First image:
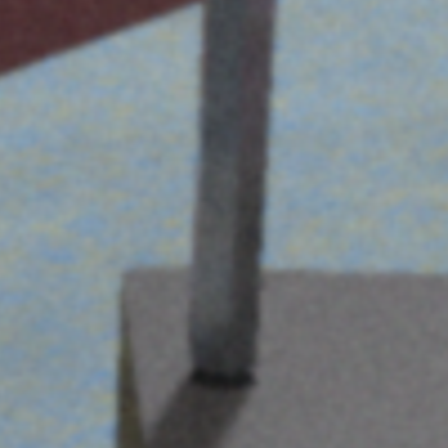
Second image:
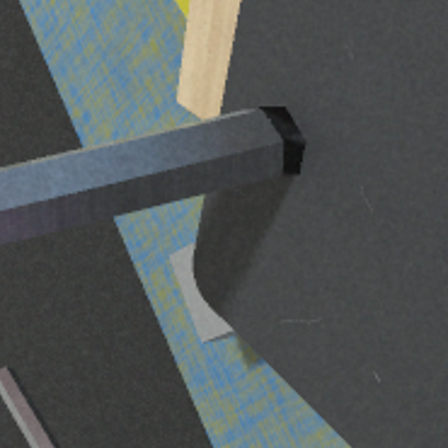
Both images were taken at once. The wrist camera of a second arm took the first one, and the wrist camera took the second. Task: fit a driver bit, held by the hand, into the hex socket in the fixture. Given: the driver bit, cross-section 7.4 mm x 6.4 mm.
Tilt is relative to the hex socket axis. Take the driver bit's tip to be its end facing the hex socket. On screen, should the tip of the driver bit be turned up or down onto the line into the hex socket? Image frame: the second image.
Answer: down
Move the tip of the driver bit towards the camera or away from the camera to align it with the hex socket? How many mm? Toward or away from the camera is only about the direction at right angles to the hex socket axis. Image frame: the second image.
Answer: 0.0 mm
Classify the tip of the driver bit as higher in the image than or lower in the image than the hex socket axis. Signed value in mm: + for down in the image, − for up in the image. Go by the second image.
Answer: -0.1
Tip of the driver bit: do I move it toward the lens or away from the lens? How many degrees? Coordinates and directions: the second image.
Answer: Away from the lens, 5°
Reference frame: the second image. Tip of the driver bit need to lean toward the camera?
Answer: No
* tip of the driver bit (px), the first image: (221, 362)
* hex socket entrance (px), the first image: (222, 377)
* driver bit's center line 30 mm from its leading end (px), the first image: (236, 77)
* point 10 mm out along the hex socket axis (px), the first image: (226, 281)
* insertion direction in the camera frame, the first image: [-0.07, 0.92, 0.38]
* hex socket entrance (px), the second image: (278, 140)
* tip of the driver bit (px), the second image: (264, 141)
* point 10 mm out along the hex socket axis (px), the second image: (193, 151)
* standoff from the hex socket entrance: 1.6 mm
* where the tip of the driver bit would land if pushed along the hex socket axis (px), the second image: (278, 139)
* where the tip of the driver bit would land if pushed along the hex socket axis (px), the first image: (221, 377)
